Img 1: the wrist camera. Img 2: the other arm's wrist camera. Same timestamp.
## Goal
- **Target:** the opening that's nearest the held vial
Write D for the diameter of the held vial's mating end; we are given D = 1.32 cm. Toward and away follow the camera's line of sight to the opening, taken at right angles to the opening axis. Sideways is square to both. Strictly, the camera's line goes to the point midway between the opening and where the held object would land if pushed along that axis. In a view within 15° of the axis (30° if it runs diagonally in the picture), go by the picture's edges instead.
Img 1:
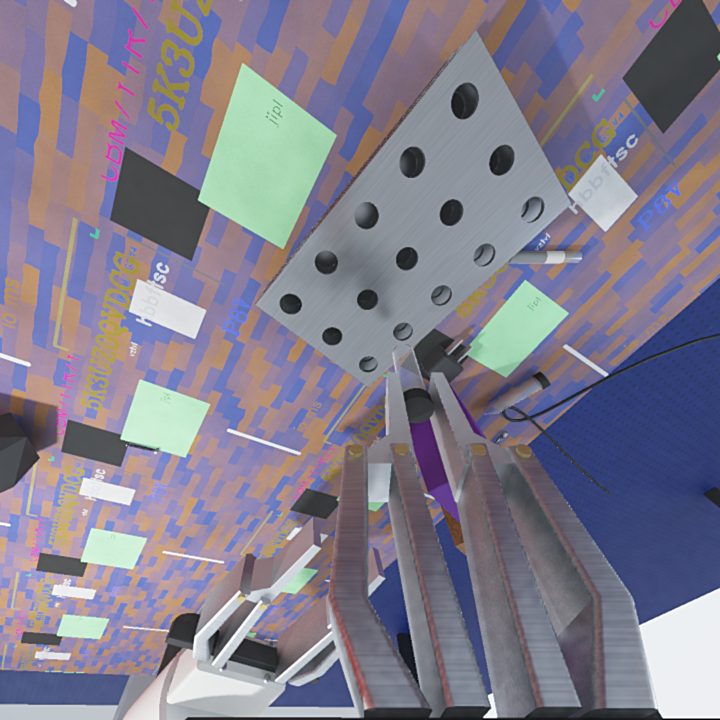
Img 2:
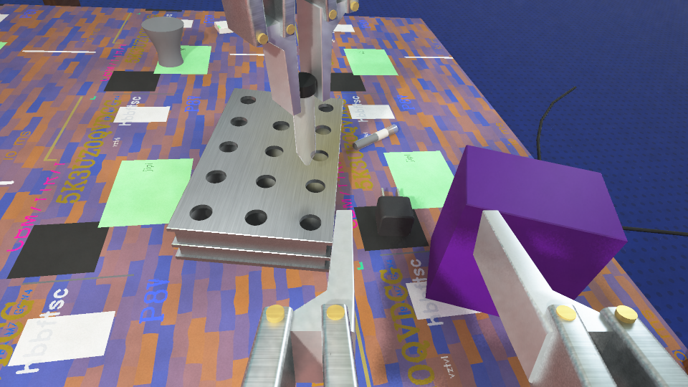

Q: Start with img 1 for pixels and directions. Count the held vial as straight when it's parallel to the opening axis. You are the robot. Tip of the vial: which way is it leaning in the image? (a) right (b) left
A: a

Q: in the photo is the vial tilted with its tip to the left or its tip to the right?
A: right

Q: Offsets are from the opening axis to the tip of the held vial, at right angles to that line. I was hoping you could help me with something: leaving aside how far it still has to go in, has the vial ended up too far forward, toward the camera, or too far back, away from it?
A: forward

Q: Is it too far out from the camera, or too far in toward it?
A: Too far in toward the camera, 5.1 mm.

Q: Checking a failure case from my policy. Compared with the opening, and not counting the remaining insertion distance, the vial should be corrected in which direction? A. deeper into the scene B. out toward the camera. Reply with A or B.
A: A

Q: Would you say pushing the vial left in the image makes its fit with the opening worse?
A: Yes

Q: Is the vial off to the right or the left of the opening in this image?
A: The left

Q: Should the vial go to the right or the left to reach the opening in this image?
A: The right
